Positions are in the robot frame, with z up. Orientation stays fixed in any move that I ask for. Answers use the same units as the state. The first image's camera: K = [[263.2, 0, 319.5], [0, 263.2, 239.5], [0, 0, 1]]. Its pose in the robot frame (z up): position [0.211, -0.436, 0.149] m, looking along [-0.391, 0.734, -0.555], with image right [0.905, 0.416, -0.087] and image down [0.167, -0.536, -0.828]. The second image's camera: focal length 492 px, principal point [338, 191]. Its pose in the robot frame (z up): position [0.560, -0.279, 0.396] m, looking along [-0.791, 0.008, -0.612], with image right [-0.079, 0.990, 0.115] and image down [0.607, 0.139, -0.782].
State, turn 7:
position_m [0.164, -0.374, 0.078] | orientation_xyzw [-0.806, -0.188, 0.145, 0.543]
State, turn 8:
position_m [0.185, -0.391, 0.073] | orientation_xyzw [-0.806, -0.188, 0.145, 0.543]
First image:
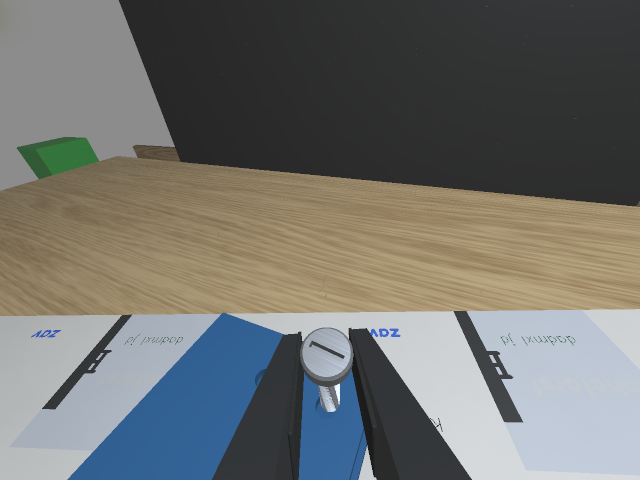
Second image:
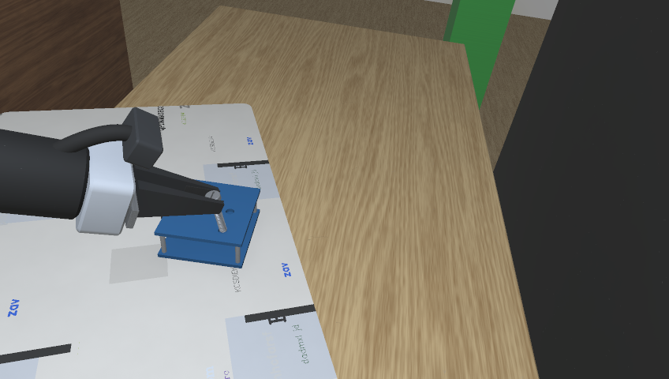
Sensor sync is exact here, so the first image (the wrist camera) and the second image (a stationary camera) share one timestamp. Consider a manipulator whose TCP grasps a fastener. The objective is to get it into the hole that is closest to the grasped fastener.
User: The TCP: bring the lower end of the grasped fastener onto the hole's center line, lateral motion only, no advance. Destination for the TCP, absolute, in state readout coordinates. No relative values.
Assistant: [0.184, -0.392, 0.073]
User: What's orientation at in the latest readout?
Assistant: [-0.806, -0.188, 0.145, 0.543]
